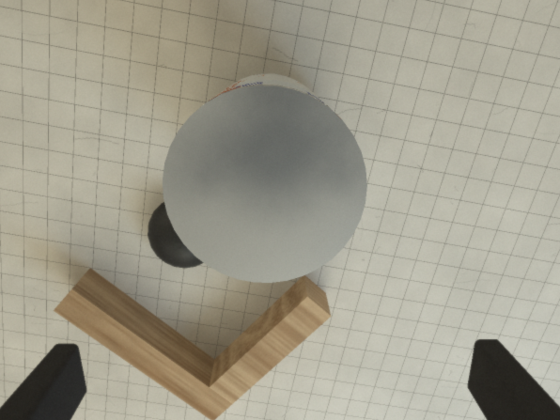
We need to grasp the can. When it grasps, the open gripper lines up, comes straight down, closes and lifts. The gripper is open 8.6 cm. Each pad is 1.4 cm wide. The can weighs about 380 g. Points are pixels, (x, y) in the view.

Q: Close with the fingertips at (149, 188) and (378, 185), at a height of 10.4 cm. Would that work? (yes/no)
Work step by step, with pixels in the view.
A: Way in: clear.
The fingers overlap it by 0.6 cm from their tips.
Width at the pads: 7.3 cm
Once gripped, the pads press on it head-on.
Weight: about 380 g
Center of mass: (266, 159), 0.1 cm horizontally from the middle of where it's gripped
The pads can hold that.
Answer: yes
